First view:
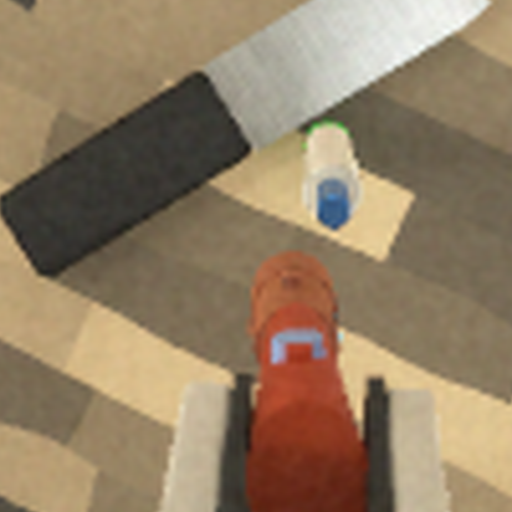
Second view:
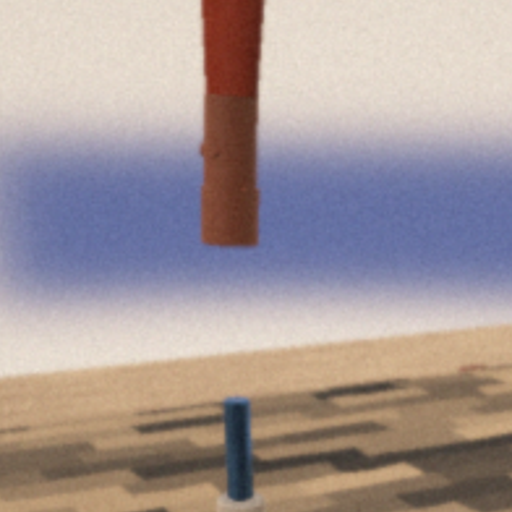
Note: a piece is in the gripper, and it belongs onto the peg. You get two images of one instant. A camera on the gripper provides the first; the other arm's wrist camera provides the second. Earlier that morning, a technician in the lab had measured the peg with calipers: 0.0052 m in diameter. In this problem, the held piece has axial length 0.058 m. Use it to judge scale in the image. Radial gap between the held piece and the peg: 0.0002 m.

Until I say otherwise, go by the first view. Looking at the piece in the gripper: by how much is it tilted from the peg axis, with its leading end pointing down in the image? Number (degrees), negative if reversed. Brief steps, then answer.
Leading end at (292, 290)
50 mm back along its center line: (304, 442)
If it were straight, that would be at (279, 420)
The difference has a component of 23.0 px down in the image
At about 11.41 px/mm, that's 23.0 / 11.41 = 2.0 mm
Its rear end leans asin(2.0 / 50) = 2° that way, so its leading end points up in the image
Answer: -2

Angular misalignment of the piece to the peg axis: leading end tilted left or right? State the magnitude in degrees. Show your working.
Leading end at (292, 290)
50 mm back along its center line: (304, 442)
If it were straight, that would be at (279, 420)
The difference has a component of 25.7 px right
At about 12.14 px/mm, that's 25.7 / 12.14 = 2.1 mm
Its rear end leans asin(2.1 / 50) = 2° that way, so its leading end points left
Answer: 2 deg left

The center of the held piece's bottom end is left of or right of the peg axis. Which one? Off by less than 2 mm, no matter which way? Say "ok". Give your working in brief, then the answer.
Leading end at (292, 290), peg at (333, 212)
Gap along the axis ≈ 29.5 mm
Pushed straight on, it lands at (296, 246)
Its miss has a component of 37.3 px left
Scale that way ≈ 6.87 px/mm
Offset = 37.3 / 6.87 = 5.4 mm
Answer: Left

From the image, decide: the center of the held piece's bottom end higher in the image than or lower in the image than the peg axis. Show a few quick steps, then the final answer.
Leading end at (292, 290), peg at (333, 212)
Gap along the axis ≈ 29.5 mm
Pushed straight on, it lands at (296, 246)
Its miss has a component of 34.4 px down in the image
Scale that way ≈ 6.78 px/mm
Offset = 34.4 / 6.78 = 5.1 mm
Answer: Lower
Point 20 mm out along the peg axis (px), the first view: (335, 235)
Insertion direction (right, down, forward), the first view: [0.01, -0.15, 0.99]
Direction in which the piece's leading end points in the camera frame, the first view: [-0.03, -0.19, 0.98]
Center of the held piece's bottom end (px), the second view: (229, 244)
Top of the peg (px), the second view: (236, 399)
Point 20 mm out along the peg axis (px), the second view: (231, 293)
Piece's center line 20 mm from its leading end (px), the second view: (231, 119)
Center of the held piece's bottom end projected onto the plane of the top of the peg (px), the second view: (237, 409)
